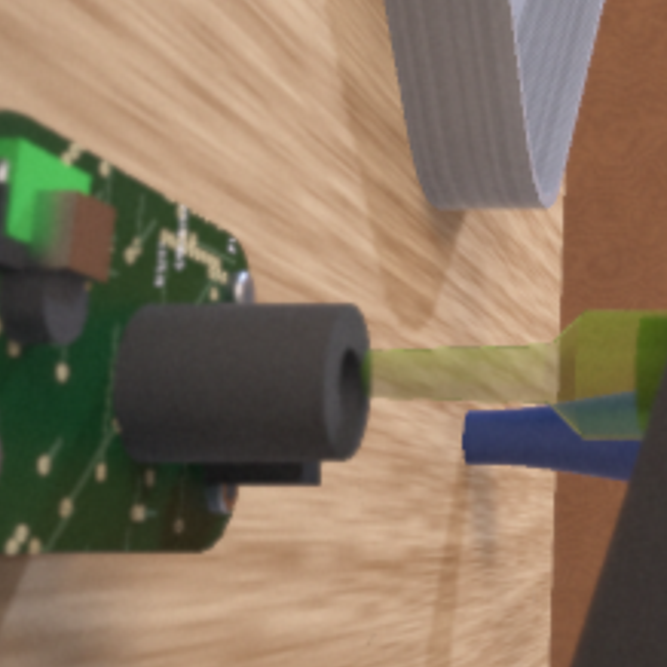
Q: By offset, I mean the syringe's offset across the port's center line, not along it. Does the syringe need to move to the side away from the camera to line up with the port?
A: No
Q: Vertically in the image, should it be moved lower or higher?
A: Lower
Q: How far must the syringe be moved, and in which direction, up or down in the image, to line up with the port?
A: 1 mm down
